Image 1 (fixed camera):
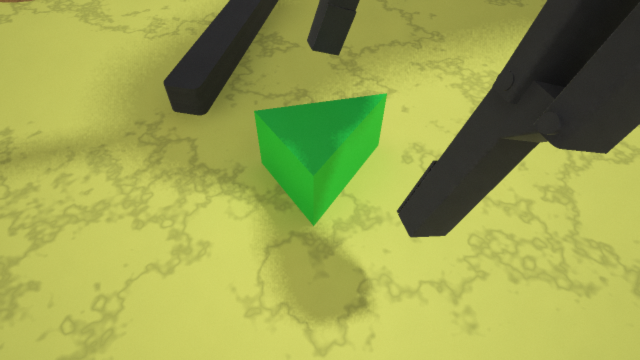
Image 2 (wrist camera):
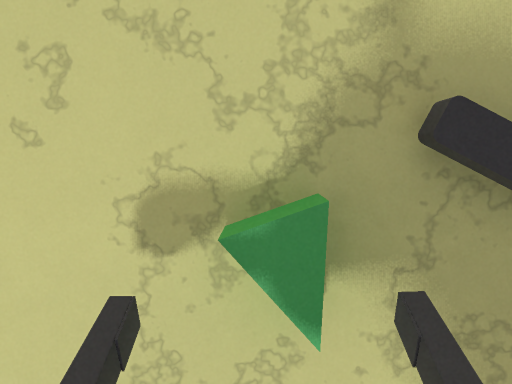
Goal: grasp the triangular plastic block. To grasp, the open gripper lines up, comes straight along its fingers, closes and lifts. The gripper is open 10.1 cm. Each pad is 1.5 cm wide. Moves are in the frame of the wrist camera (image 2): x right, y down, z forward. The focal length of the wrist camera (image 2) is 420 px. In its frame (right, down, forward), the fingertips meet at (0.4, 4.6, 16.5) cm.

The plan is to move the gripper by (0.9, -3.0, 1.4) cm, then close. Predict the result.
It's held firmly, and lifts cleanly.

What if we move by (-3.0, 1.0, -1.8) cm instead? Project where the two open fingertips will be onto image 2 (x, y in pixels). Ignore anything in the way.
(39, 353) and (328, 349)

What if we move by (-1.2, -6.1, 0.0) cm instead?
(107, 155) and (365, 149)
